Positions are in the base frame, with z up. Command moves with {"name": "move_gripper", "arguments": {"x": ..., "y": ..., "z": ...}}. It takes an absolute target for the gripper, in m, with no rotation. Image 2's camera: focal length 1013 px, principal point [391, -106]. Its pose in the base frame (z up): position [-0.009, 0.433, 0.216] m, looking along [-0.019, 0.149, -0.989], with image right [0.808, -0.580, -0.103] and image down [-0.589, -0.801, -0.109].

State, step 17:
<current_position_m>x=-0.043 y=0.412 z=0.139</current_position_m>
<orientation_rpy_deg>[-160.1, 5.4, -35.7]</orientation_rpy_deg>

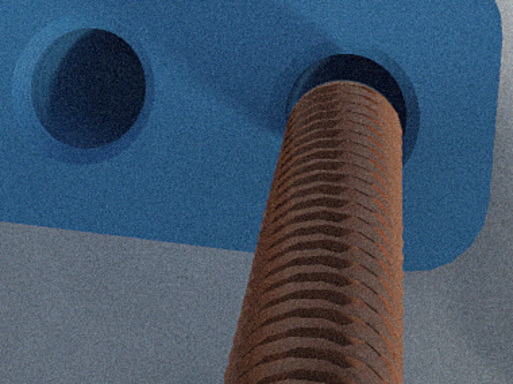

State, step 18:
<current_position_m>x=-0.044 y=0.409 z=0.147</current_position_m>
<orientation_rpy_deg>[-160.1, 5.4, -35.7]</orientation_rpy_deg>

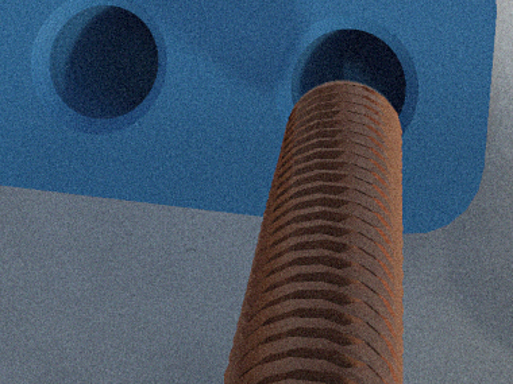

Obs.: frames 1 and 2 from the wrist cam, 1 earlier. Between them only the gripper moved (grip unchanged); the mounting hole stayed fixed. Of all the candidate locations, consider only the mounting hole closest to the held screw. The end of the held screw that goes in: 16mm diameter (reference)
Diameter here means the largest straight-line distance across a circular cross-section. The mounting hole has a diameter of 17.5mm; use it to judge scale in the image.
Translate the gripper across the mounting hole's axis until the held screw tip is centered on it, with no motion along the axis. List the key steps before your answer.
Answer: Now at x=-0.044 y=0.409 z=0.147
Move by x=0.002 y=0.005 z=0.000
x: -0.044 + 0.002 = -0.042
y: 0.409 + 0.005 = 0.414
z: 0.147 + 0.000 = 0.147
Answer: {"name": "move_gripper", "arguments": {"x": -0.042, "y": 0.414, "z": 0.147}}
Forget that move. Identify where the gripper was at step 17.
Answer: x=-0.043 y=0.412 z=0.139
